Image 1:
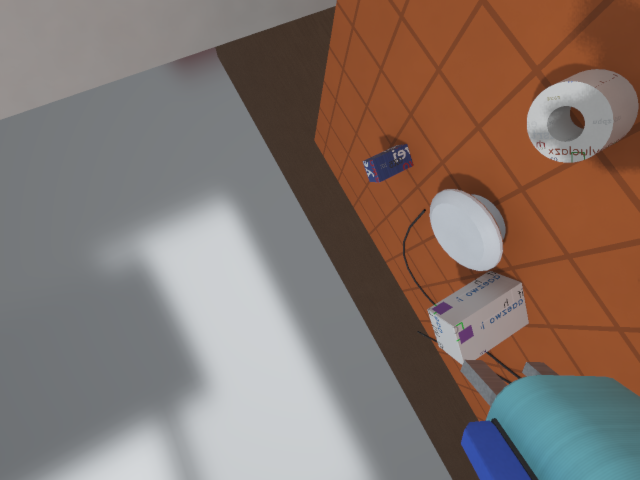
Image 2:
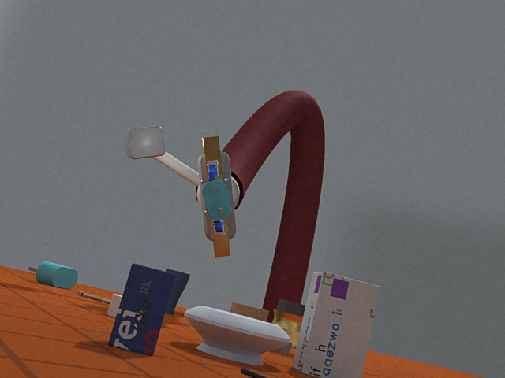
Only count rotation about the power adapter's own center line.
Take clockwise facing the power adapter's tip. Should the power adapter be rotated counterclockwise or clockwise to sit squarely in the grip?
clockwise
